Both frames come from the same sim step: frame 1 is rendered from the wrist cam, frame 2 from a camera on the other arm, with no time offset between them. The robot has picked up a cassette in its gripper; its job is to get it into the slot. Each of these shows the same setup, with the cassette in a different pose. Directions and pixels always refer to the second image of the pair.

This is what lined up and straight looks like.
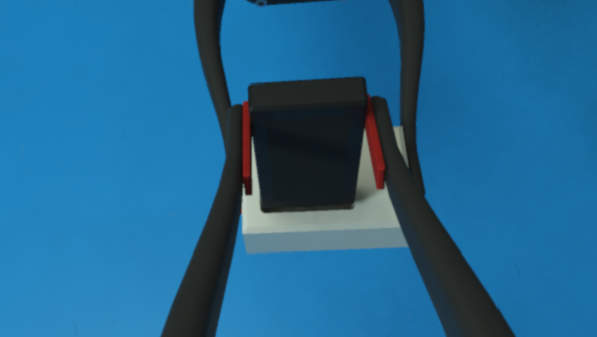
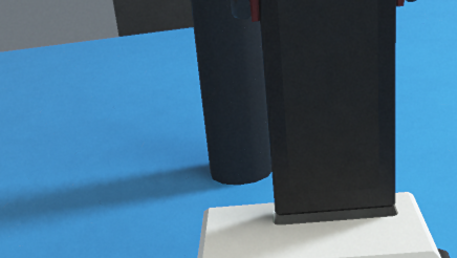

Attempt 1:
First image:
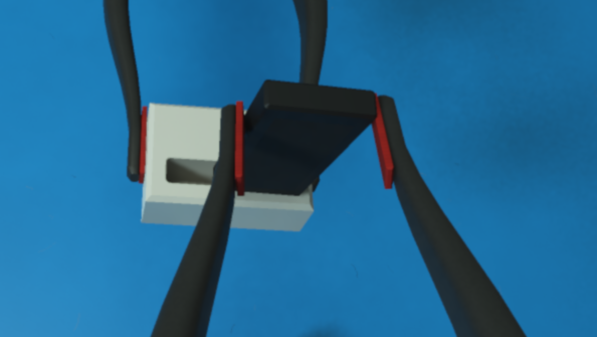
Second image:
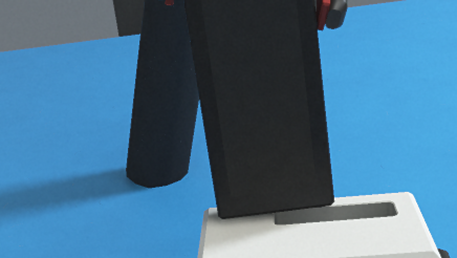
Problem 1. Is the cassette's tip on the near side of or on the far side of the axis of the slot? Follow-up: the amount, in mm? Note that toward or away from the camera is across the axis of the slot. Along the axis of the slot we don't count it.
Far side, 2 mm
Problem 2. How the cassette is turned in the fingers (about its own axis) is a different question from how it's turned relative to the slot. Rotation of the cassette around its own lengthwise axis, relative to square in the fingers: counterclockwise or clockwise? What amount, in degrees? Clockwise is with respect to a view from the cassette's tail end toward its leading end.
Clockwise, 2°
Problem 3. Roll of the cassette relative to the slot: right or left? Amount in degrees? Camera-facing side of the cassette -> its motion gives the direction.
0°
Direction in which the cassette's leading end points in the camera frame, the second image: [0.16, 0.91, 0.38]

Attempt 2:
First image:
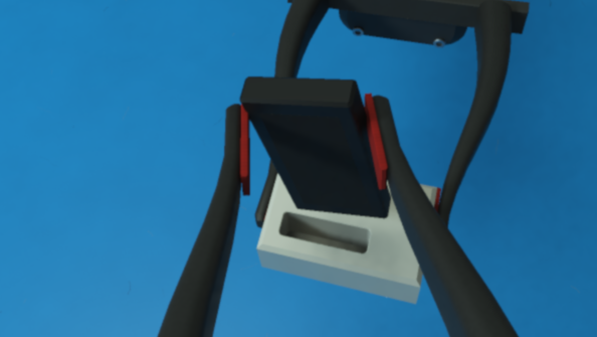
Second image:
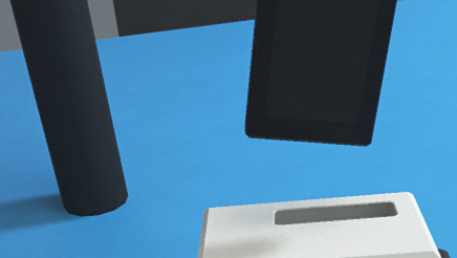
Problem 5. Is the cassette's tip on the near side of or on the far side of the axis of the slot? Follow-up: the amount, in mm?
Near side, 3 mm
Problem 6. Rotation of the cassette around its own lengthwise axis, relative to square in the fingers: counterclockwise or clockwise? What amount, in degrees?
Clockwise, 16°
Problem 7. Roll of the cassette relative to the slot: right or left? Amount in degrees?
Right, 2°
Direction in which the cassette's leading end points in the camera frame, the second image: [-0.07, 0.87, 0.49]

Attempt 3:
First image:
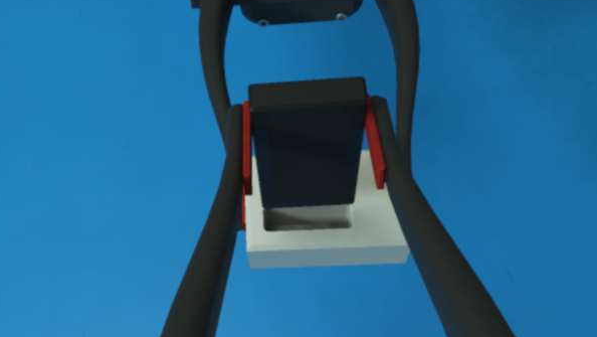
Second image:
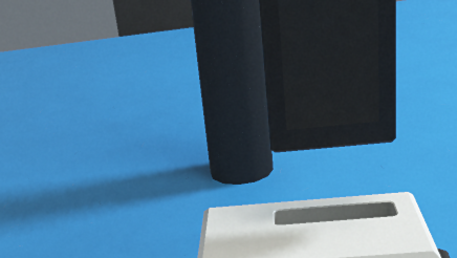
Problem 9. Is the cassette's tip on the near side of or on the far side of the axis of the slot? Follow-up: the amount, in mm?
0 mm
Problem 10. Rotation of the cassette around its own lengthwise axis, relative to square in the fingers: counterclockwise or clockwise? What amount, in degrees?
0°
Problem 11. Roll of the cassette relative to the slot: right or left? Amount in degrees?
0°
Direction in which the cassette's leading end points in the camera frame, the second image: [0.11, 0.88, 0.47]

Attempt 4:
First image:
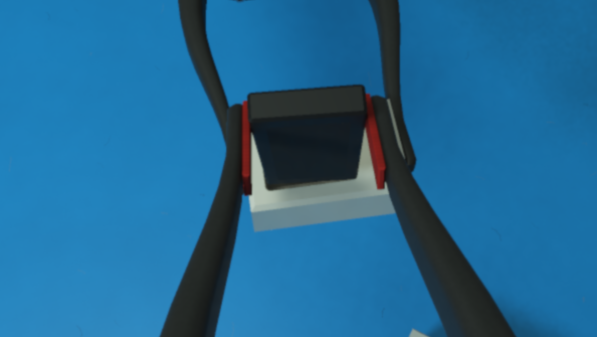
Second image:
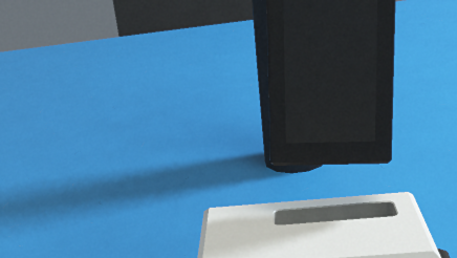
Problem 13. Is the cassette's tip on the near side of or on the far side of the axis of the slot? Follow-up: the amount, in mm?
Far side, 4 mm
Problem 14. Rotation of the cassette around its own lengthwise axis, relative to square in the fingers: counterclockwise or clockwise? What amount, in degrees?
0°
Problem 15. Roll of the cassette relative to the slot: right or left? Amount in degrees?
Left, 5°
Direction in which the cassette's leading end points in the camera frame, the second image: [0.05, 0.95, 0.31]

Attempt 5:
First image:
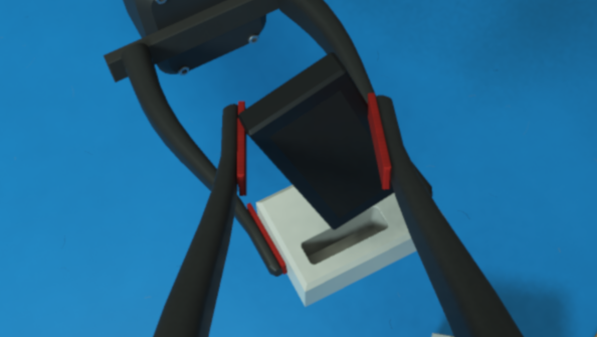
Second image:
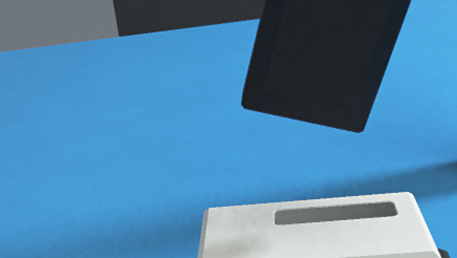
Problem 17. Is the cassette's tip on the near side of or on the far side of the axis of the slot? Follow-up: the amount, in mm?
0 mm
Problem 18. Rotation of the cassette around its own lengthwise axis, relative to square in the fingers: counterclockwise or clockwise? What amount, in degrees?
Counterclockwise, 23°
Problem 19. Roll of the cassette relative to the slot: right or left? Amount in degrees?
Left, 2°
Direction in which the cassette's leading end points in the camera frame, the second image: [-0.18, 0.74, 0.65]
